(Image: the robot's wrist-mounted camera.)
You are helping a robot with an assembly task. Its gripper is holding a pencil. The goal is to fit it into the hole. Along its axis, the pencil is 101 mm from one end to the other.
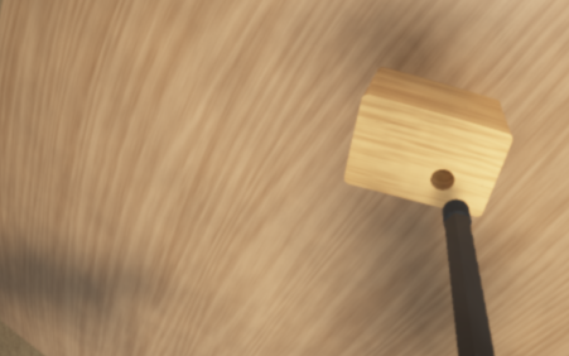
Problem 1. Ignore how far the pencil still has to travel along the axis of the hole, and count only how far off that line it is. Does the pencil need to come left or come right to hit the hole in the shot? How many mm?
Left, 5.1 mm

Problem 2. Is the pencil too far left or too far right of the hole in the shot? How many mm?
Right, 5.1 mm

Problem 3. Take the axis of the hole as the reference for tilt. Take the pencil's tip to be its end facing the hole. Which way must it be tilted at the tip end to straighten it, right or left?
right

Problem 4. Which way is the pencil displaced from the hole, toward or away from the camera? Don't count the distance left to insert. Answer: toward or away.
toward

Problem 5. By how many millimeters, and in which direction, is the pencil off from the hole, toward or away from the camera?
3.2 mm toward the camera
